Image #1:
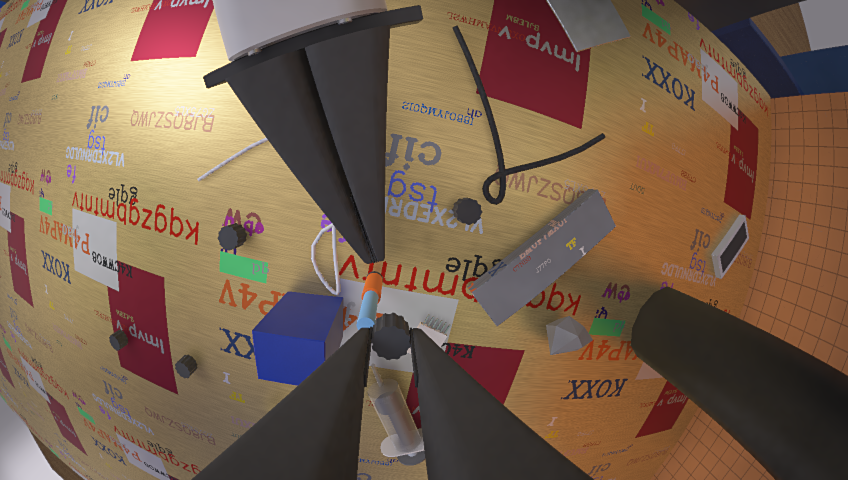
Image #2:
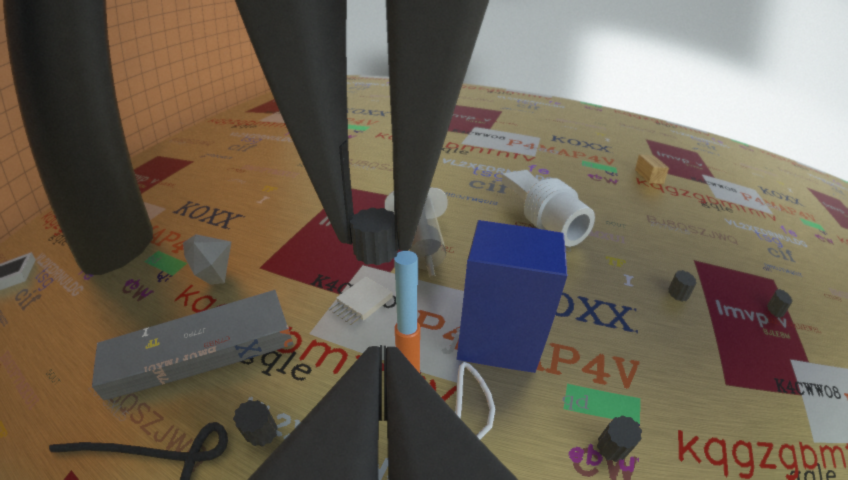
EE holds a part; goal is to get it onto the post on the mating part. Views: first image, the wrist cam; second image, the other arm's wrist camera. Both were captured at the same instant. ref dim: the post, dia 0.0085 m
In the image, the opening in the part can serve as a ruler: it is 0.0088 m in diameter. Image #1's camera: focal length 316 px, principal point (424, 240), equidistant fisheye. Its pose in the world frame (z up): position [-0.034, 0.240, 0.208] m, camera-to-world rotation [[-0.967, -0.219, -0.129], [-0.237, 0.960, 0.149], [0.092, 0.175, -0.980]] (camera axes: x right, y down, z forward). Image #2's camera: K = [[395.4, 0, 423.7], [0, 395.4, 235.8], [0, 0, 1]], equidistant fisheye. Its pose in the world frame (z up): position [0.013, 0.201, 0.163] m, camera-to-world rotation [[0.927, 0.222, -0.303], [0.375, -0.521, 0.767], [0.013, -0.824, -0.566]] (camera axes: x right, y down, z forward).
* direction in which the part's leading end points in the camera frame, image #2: [-0.01, 0.82, 0.57]
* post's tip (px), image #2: (405, 257)
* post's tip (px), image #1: (365, 325)
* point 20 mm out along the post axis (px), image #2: (405, 210)
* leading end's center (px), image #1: (391, 329)
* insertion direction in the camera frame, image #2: [-0.01, 0.82, 0.57]

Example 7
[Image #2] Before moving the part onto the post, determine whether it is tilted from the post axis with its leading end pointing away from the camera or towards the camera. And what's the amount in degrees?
0.0°
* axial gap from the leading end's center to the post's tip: 0.2 mm
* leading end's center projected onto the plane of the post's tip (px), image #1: (391, 328)
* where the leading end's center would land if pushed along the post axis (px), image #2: (376, 251)
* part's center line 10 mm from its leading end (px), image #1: (390, 339)

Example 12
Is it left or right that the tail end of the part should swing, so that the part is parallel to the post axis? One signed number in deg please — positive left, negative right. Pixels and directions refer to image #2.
-0.1

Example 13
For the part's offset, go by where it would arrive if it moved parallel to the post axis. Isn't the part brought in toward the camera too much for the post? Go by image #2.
No
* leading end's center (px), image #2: (376, 251)
